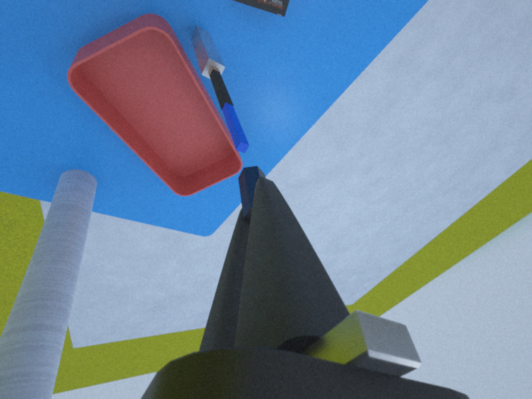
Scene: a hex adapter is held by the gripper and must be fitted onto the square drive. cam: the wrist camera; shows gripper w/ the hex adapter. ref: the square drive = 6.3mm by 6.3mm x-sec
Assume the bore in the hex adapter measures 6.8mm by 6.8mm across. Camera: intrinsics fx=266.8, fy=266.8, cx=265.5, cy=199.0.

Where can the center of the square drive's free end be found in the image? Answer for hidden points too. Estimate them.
(242, 147)
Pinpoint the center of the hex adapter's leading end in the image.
(251, 175)
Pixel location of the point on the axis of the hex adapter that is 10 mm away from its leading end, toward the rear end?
(253, 187)
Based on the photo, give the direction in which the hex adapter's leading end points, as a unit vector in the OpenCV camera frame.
[-0.16, -0.68, 0.72]
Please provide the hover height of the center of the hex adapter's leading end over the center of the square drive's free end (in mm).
29.0 mm
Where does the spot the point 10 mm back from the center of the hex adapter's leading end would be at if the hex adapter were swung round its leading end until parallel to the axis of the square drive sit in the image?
(256, 188)
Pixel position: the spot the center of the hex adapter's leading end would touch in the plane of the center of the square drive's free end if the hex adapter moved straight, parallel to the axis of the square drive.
(239, 144)
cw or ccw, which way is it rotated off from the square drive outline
ccw
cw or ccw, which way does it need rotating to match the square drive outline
cw
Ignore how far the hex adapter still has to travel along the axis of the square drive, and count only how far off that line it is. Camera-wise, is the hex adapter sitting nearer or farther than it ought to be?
nearer
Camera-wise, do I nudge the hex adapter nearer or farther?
farther
